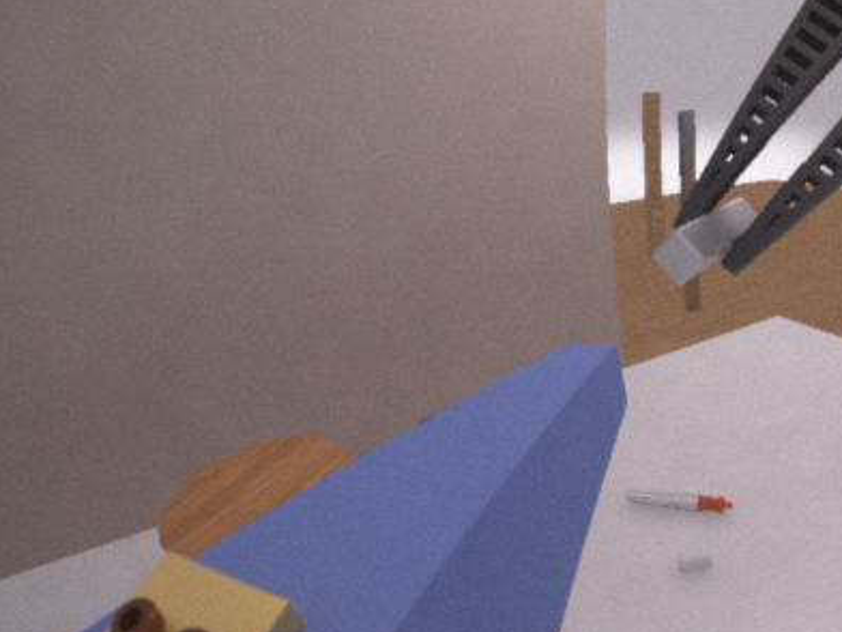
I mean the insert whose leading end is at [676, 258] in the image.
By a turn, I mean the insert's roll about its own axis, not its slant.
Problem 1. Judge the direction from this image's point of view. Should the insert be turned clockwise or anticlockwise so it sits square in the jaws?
anticlockwise
